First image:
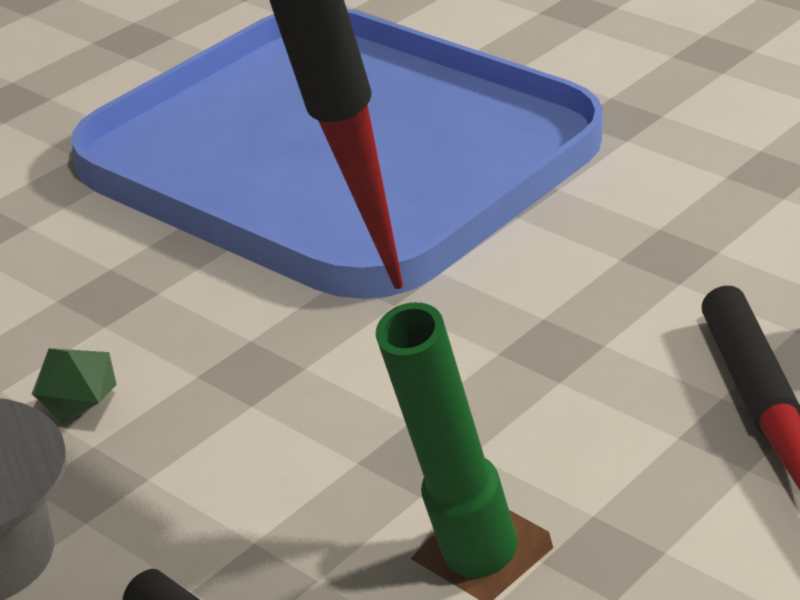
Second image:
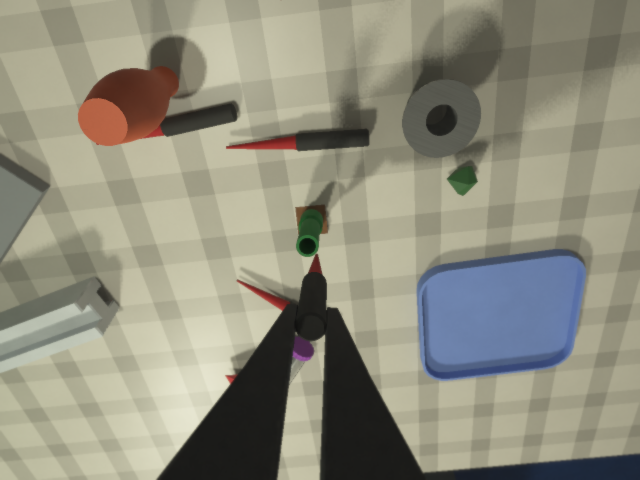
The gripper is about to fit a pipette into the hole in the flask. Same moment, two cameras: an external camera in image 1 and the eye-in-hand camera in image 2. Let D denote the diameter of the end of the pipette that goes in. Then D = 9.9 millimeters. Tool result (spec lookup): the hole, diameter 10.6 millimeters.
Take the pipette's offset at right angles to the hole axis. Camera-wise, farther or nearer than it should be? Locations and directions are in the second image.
Farther

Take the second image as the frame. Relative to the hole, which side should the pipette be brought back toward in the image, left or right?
Left

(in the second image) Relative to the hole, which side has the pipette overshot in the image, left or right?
Right
